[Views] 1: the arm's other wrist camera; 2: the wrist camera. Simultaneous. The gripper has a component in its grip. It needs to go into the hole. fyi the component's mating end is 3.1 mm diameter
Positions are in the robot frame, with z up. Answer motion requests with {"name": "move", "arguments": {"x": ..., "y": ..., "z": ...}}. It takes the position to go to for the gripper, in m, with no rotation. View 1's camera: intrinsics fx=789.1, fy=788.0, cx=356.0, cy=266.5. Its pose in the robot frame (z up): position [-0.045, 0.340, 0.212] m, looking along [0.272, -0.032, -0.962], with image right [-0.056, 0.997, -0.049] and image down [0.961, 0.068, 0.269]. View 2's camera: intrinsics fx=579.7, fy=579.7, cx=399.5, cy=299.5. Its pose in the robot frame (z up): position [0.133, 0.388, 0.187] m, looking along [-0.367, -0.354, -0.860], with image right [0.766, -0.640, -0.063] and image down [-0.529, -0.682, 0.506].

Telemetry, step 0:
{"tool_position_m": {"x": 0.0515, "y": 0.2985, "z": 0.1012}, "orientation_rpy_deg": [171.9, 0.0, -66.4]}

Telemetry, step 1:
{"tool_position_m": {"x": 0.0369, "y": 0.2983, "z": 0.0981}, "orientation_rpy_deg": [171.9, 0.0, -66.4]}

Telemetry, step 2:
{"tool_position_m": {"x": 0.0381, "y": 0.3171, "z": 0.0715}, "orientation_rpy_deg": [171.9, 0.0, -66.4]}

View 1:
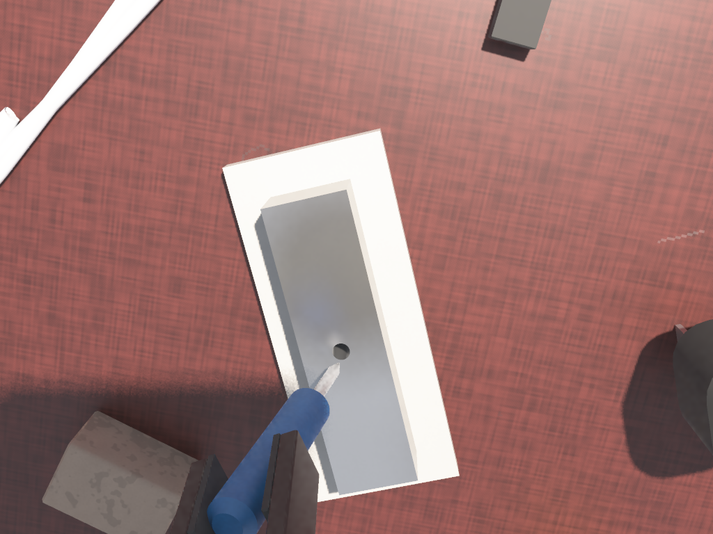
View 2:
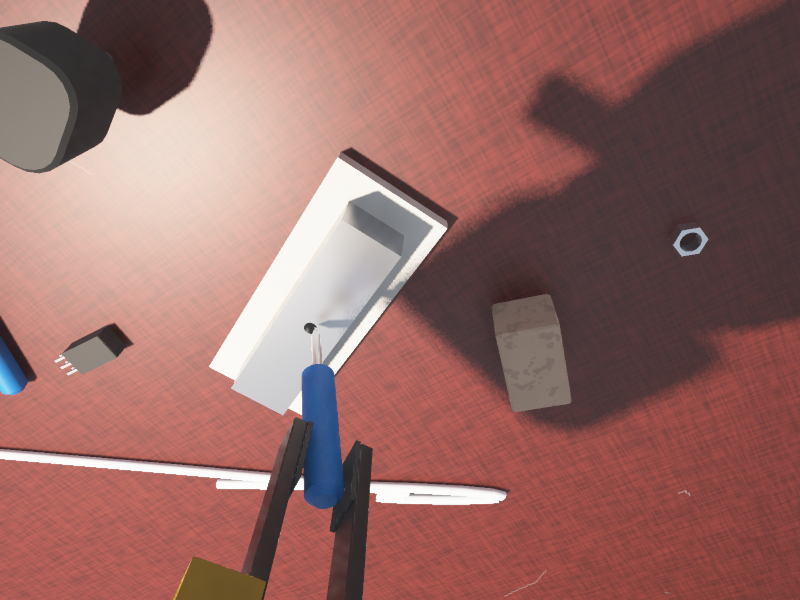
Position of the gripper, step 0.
{"x": 0.0515, "y": 0.2985, "z": 0.1012}
